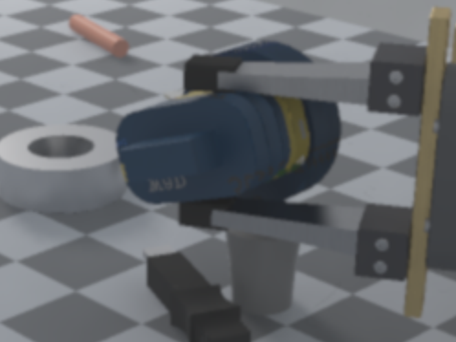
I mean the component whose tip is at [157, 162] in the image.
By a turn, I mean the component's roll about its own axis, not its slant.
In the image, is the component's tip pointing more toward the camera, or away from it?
toward
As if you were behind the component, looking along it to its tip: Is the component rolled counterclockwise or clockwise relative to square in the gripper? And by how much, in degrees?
19 degrees clockwise
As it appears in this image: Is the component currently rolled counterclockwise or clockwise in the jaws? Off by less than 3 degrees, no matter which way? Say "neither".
counterclockwise
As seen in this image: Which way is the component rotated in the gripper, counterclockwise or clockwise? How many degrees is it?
19 degrees counterclockwise
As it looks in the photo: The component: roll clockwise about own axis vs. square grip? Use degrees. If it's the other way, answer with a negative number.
-19
